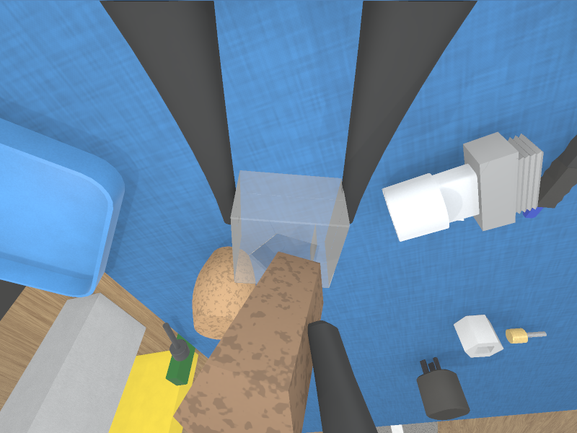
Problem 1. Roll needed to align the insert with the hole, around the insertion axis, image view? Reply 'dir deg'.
cw 14.2
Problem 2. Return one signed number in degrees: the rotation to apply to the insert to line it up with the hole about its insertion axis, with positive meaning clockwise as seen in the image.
14.2
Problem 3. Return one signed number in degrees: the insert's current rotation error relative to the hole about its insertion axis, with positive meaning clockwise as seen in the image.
-14.2
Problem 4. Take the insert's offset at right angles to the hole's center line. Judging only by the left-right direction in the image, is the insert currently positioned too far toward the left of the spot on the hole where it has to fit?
No
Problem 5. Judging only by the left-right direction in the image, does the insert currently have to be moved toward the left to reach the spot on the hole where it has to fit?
Yes
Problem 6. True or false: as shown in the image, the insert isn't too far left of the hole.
True
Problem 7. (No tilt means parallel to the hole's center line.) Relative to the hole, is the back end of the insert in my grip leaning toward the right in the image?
No
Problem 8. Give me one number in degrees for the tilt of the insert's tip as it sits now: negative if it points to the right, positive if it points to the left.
-10.8°
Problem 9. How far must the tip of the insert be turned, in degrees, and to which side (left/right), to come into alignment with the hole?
10.8 degrees, left
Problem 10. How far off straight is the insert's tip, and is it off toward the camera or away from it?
30.9°, away from the camera
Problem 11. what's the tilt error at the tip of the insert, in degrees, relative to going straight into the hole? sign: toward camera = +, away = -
-30.9°
